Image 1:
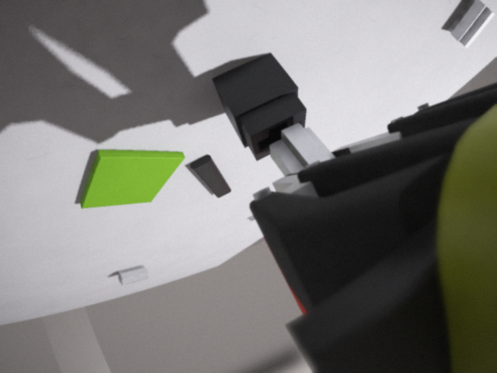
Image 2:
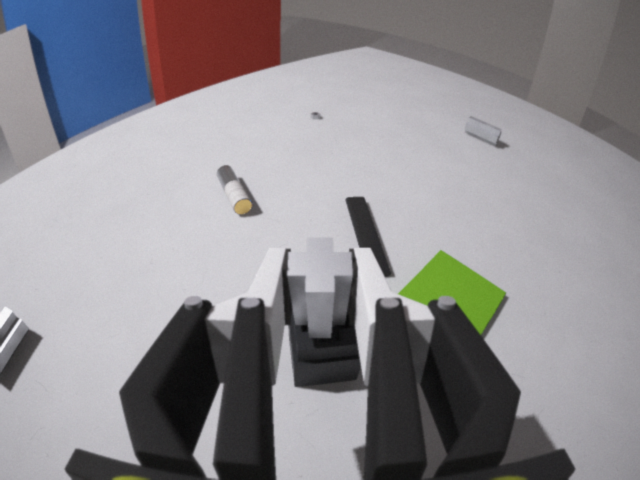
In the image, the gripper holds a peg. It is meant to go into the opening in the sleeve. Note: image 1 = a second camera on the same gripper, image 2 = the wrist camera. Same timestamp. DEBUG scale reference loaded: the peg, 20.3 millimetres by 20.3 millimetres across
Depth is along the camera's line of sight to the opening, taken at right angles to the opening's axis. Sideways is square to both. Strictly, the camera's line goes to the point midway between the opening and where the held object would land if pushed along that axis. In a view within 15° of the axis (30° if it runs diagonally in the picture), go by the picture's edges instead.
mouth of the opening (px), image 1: [279, 137]
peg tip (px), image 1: [289, 141]
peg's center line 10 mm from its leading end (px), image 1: [302, 157]
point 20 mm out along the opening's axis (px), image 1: [301, 173]
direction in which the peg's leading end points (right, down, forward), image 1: [-0.47, -0.75, 0.47]
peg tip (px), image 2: [319, 315]
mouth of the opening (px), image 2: [325, 319]
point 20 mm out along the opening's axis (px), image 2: [329, 291]
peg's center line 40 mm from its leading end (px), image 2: [319, 265]
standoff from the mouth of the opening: 4.0 mm
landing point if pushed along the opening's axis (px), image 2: [319, 320]
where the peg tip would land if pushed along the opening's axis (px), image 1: [285, 134]
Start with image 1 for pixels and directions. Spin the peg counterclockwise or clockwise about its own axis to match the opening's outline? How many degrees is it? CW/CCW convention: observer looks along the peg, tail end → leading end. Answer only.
counterclockwise, 8 degrees
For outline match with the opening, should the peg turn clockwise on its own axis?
no
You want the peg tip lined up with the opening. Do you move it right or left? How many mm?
left, 2.6 mm
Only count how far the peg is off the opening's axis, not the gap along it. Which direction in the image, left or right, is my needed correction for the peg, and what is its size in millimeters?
Left, 2.6 mm
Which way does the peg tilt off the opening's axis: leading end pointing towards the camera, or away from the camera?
away
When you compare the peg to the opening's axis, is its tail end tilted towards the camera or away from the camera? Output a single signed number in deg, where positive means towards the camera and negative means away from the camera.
8
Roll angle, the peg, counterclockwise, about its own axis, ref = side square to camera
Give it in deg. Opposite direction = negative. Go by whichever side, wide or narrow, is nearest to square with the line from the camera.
-25
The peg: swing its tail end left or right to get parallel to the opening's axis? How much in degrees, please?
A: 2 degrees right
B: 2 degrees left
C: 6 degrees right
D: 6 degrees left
D
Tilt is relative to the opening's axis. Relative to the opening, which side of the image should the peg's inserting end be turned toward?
Right
